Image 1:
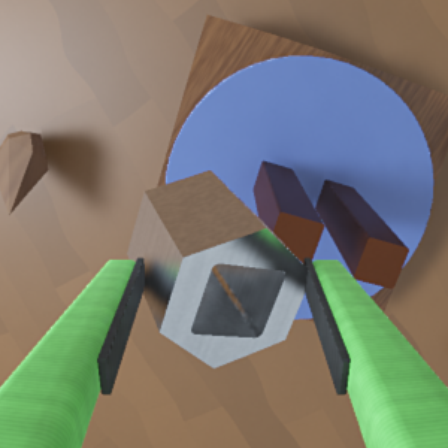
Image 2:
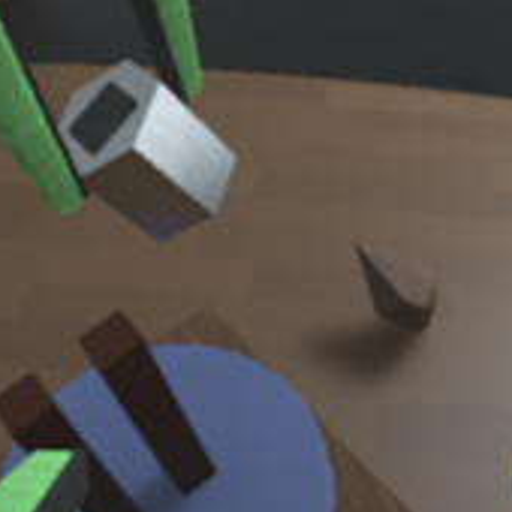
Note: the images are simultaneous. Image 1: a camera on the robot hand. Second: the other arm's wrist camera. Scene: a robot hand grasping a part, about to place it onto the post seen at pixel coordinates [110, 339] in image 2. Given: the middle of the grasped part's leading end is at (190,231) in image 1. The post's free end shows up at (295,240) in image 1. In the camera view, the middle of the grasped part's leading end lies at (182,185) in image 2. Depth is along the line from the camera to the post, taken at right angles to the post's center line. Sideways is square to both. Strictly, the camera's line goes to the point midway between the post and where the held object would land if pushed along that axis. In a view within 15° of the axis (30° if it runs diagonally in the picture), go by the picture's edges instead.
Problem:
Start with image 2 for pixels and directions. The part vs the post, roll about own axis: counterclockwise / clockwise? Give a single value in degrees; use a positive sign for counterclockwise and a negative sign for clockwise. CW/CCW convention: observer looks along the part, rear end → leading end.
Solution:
-1

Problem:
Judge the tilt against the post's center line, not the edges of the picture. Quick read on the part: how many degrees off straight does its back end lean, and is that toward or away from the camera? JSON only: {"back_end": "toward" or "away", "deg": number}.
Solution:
{"back_end": "toward", "deg": 3}

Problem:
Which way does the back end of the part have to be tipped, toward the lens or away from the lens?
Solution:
Away from the lens

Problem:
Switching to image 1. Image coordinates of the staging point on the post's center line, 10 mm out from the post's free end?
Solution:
(300,253)

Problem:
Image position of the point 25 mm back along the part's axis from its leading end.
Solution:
(235,298)

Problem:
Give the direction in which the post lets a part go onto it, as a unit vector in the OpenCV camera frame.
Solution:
[0.00, -0.23, 0.97]

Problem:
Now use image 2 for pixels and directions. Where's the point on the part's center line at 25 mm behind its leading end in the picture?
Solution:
(106,121)

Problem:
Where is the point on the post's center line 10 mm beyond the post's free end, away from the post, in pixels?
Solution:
(94,313)

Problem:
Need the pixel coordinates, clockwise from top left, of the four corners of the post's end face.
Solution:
(76,339), (119,308), (145,339), (100,371)

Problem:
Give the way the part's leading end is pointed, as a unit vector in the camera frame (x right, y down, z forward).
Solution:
[0.46, 0.36, 0.81]

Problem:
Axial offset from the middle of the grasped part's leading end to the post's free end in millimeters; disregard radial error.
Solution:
32.1 mm

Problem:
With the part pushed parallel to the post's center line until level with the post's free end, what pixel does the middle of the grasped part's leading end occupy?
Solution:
(220,284)

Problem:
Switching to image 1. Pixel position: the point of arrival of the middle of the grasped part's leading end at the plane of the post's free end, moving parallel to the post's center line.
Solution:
(197,190)

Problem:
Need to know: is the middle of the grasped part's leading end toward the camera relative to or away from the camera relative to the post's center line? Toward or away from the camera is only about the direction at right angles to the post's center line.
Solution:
toward

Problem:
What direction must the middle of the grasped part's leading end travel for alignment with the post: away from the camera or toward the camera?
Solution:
away
